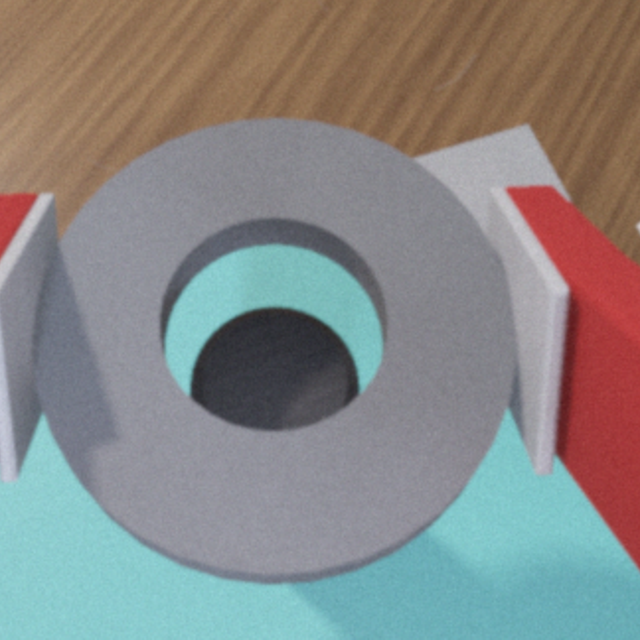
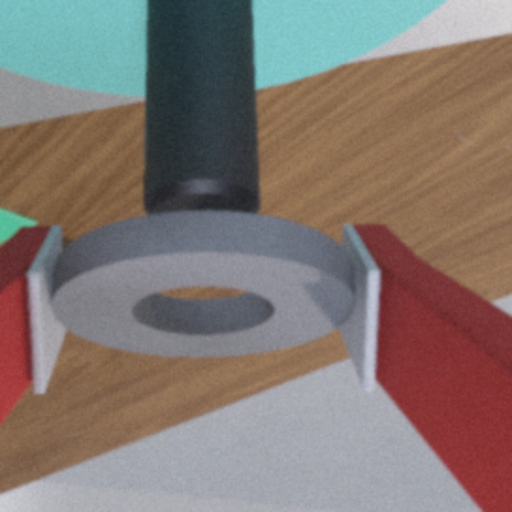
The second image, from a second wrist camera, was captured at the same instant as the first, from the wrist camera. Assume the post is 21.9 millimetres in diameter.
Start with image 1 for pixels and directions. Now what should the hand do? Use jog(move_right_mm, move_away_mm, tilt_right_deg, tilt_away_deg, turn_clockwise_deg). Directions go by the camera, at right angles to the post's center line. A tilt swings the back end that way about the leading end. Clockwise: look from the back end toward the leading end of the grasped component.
jog(0.0, -0.9, 0, 0, 0)
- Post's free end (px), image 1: (274, 380)
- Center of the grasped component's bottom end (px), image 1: (273, 342)
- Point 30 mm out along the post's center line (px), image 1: (273, 284)
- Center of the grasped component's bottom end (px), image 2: (202, 274)
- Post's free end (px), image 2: (202, 215)
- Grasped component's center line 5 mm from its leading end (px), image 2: (202, 300)
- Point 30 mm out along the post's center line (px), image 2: (203, 372)
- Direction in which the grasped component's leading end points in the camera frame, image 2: [0.00, -0.91, 0.41]
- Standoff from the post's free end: 11 mm
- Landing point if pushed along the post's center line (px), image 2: (202, 217)
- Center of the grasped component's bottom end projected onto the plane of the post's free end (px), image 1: (274, 374)
